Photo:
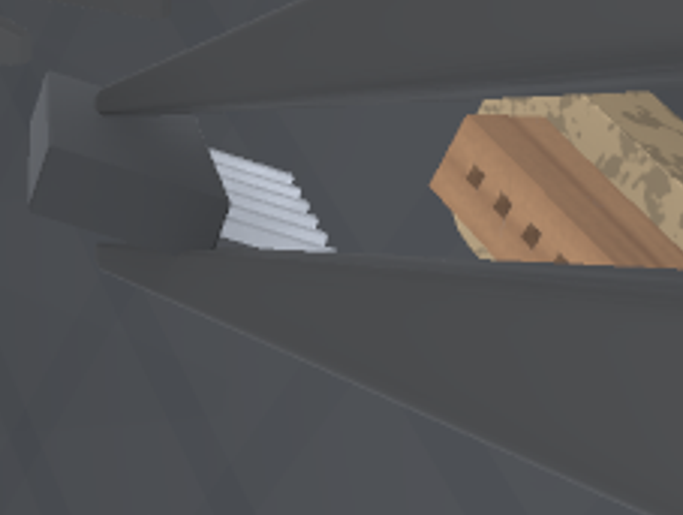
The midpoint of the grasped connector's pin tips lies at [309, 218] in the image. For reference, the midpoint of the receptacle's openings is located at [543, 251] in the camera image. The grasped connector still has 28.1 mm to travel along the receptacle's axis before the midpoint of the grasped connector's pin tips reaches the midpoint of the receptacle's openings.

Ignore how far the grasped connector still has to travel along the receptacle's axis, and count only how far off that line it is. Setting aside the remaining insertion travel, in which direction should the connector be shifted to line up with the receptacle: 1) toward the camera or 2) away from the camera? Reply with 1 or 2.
1

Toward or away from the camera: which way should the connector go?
Toward the camera

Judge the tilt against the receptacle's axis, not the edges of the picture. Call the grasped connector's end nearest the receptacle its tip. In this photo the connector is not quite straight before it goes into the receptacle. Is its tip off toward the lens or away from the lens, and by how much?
Toward the lens, 24°

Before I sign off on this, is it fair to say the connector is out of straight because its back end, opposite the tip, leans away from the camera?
Yes

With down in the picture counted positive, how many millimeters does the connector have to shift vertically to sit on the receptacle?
3.9 mm

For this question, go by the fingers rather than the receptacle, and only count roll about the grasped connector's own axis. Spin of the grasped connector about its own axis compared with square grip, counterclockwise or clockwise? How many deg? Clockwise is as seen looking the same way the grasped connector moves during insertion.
Clockwise, 16°

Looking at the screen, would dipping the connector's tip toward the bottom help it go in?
No

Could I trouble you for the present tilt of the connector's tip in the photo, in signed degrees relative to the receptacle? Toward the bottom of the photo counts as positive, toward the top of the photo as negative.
+18°

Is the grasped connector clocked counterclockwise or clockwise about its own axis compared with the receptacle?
Counterclockwise

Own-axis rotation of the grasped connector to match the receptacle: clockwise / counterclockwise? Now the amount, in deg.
Clockwise, 17°
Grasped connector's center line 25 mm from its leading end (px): [60, 140]
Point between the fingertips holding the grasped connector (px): [112, 179]
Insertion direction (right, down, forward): [0.84, 0.00, 0.55]
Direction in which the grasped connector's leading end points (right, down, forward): [0.95, 0.29, 0.14]
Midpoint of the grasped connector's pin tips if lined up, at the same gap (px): [333, 259]
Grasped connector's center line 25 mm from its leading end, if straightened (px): [85, 221]
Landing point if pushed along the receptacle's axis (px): [518, 214]
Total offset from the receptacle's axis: 5.2 mm
